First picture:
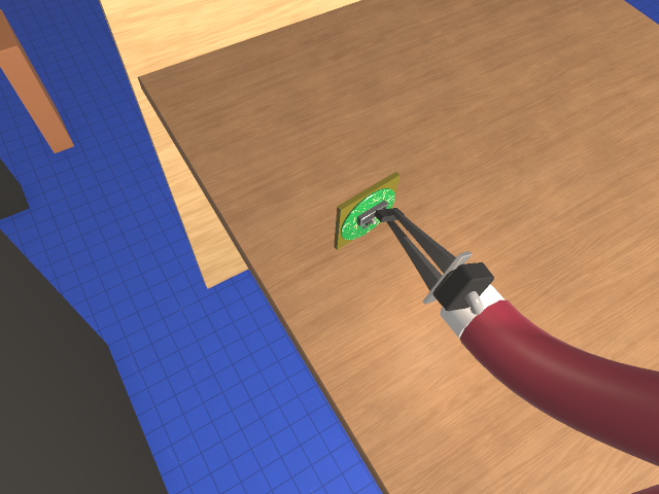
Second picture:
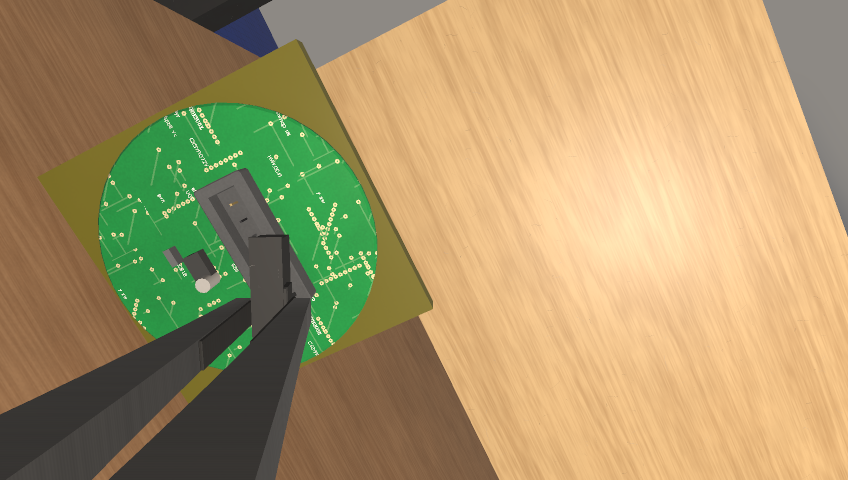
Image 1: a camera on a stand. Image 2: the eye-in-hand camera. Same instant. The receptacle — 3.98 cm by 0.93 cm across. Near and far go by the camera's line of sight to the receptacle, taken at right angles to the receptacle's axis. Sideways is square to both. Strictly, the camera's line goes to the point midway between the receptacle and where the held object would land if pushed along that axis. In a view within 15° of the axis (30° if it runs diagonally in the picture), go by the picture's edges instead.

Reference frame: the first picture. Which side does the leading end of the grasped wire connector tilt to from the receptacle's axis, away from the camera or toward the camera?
Away
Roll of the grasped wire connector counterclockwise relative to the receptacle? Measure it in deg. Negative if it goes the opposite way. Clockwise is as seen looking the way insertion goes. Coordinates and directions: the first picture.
-26
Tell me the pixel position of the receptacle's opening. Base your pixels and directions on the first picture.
x=374, y=215
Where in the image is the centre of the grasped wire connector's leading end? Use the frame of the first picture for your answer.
x=385, y=211
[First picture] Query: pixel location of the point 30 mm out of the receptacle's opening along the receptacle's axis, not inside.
x=388, y=230
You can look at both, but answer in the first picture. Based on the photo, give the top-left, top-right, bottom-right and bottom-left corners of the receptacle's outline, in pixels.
x=362, y=220, x=385, y=206, x=385, y=210, x=362, y=224
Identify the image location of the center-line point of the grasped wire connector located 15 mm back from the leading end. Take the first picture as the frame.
x=392, y=217
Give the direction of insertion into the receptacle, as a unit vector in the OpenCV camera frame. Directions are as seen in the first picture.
[-0.60, -0.70, 0.40]
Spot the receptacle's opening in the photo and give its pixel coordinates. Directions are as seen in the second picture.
x=253, y=247
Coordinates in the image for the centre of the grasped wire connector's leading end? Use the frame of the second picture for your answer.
x=277, y=296
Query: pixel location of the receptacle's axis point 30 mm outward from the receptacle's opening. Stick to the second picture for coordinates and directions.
x=213, y=278
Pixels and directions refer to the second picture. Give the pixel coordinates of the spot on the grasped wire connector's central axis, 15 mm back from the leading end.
x=268, y=307
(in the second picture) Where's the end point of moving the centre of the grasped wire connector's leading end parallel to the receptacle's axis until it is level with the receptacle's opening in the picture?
x=281, y=291
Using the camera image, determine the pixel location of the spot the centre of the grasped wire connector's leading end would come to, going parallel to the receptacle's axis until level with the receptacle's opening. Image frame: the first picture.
x=383, y=209
